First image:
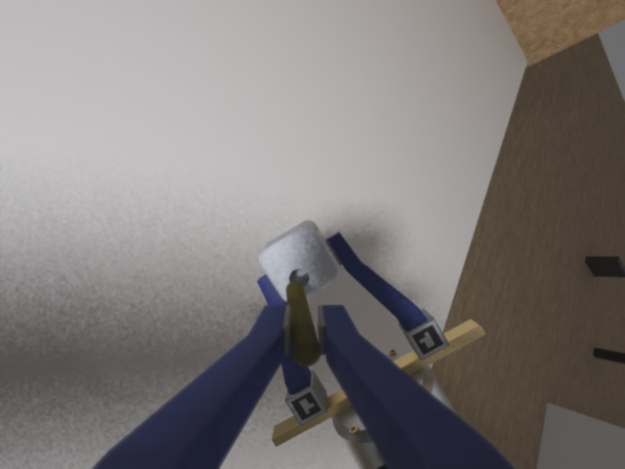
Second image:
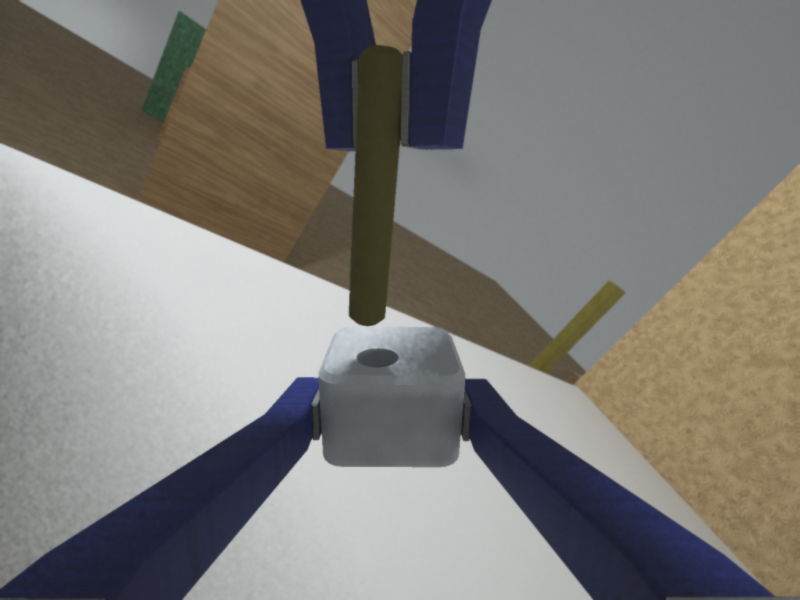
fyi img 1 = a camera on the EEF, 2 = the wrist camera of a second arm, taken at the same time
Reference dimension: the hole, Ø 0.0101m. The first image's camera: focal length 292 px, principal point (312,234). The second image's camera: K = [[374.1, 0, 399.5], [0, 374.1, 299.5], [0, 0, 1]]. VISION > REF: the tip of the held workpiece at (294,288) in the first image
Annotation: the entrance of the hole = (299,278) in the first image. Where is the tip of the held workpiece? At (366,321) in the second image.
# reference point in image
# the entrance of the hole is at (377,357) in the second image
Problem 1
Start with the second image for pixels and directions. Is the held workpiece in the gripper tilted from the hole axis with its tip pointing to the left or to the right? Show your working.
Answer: Tip at (366,321)
50 mm back along its center line: (382,69)
If it were straight, that would be at (363,72)
The difference has a component of 18.5 px to the right
At about 5.46 px/mm, that's 18.5 / 5.46 = 3.4 mm
Its back end leans asin(3.4 / 50) = 4° that way, so its tip points to the left
=> Left
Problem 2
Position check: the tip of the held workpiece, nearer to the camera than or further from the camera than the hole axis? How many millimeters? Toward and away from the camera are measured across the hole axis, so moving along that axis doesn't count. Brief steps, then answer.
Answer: The second image: tip at (366,321), hole at (377,357)
The first image: tip at (294,288), hole at (299,278)
Let g be the gap along the axis, d the offset away from the second image's camera, and s the offset to the right in the second image
s ≈ -2.5 mm
In the second image it looks 8.3 mm out along the axis: 0.89 g + 0.45 d + 0.01 s = 8.3
In the first image it looks 4.6 mm out along the axis: 0.31 g - 0.75 d - 0.58 s = 4.6
Solving: g = 9.5 mm, d = -0.3 mm
=> Nearer, 0.3 mm
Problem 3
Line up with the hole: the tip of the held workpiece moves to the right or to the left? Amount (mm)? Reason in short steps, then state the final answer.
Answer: Tip at (366,321), hole at (377,357)
Gap along the axis ≈ 9.4 mm
Pushed straight in, it lands at (366,357)
Its miss has a component of 10.5 px to the left
Scale that way ≈ 4.22 px/mm
Offset = 10.5 / 4.22 = 2.5 mm
=> Right, 2.5 mm
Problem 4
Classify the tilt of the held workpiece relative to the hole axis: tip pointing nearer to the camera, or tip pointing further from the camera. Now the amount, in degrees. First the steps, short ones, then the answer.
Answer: If it were straight, the held workpiece would be seen about 69° from end-on
It's seen about 64° from end-on
Its back end leans 69 - 64 = 5° nearer to the camera, so its tip points further from the camera
=> Further, 5 degrees
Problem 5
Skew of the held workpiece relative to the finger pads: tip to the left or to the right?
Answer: Left
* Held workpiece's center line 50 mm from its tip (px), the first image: (306,351)
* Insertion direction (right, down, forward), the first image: [-0.03, -0.17, 0.99]
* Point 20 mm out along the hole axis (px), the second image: (377,275)
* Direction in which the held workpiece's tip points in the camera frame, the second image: [-0.09, 0.92, 0.38]
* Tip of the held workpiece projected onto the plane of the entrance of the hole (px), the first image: (295,281)
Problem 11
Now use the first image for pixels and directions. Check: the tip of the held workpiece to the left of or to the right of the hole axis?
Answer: Left
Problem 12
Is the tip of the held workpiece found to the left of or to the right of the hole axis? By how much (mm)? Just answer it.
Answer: Left, 1.8 mm
